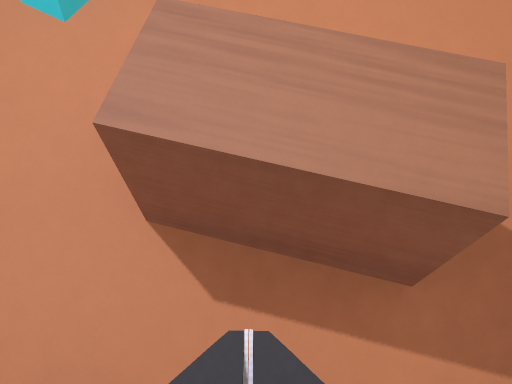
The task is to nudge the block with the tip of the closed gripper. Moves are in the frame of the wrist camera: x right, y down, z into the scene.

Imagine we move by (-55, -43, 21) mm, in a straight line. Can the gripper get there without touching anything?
Yes.

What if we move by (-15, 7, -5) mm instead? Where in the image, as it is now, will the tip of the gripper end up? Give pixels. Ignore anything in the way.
(193, 376)

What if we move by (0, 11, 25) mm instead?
(249, 349)
